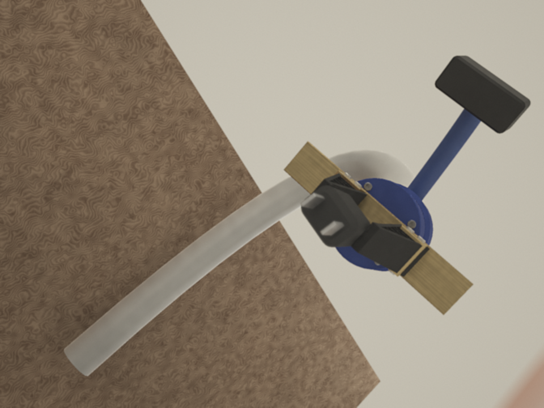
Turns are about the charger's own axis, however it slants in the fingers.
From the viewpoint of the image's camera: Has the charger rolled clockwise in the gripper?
Yes
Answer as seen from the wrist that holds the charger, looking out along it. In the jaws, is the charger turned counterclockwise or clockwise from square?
Counterclockwise
